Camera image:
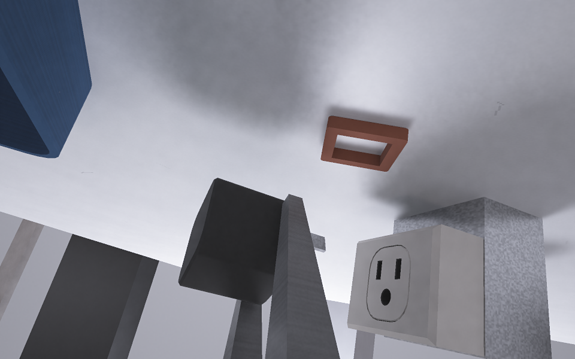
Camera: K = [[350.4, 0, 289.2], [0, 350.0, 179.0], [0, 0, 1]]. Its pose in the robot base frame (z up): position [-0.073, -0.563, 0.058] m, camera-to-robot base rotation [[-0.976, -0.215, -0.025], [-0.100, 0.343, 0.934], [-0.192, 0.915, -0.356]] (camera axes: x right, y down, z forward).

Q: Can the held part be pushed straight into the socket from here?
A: Not yet. Turn the held part 28° clockwise, as seen from its back end. Then guide it straight in.

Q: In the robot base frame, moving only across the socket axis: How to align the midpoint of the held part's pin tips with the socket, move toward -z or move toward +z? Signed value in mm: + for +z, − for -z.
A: -0.4

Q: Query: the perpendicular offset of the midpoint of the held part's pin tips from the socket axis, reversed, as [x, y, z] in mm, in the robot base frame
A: [0.0, -0.1, -0.4]

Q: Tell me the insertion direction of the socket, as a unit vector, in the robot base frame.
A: [-0.96, 0.28, 0.00]
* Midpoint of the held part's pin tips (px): (317, 265)
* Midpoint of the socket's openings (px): (387, 282)
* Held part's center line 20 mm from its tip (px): (269, 251)
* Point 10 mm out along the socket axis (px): (366, 276)
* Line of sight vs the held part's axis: 64°
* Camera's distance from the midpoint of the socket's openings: 15.4 cm
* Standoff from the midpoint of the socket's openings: 31.7 mm
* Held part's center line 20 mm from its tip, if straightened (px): (268, 252)
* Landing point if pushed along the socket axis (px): (386, 283)
